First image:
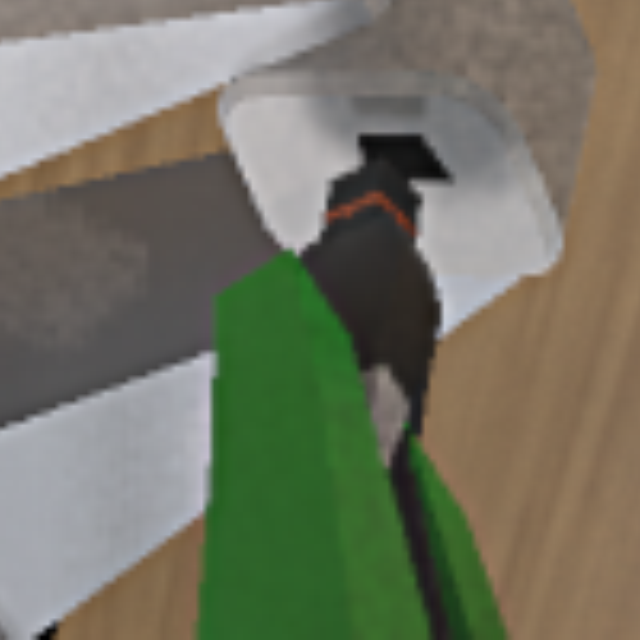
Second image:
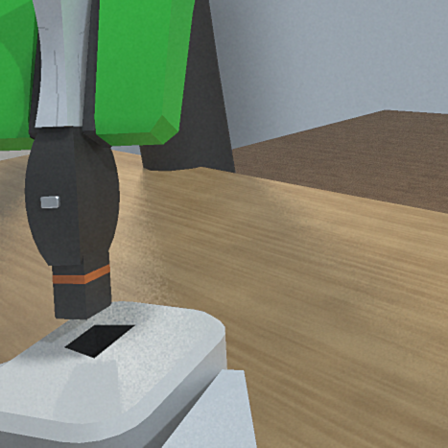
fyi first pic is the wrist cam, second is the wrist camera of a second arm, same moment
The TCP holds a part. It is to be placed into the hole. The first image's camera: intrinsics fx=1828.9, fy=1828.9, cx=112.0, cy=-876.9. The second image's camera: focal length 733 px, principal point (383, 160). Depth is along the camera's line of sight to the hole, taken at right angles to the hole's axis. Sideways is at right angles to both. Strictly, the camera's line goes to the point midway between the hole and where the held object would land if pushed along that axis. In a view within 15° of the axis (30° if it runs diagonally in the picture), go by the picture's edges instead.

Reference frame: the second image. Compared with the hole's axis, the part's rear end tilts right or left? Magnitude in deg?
right, 2.5°
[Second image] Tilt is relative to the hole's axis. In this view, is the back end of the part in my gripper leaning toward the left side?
No
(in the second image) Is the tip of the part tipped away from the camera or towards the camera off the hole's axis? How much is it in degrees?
towards, 12.7°
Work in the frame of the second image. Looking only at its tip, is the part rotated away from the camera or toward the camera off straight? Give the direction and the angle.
Toward the camera, 12.7°
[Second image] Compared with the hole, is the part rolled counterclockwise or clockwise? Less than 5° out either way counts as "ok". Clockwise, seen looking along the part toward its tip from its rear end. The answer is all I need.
counterclockwise
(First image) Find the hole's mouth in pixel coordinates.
(399, 158)
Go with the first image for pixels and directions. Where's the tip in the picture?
(371, 188)
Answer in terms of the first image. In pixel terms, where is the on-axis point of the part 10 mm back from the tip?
(353, 302)
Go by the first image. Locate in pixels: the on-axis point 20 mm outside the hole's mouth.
(315, 426)
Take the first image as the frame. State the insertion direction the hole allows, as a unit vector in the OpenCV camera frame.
[0.39, -0.32, 0.87]
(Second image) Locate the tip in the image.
(82, 313)
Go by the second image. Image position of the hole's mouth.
(97, 338)
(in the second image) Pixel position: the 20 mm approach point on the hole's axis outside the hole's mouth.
(77, 142)
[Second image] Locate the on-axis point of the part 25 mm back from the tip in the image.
(67, 55)
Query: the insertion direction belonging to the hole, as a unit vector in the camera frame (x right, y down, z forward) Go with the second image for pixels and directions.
[-0.01, 0.97, 0.25]
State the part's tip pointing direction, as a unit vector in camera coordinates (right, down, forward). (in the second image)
[0.04, 1.00, 0.03]
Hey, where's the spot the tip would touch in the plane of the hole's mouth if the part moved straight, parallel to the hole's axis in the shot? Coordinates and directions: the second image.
(85, 342)
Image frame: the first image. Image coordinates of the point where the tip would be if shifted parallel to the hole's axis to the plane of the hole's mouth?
(383, 151)
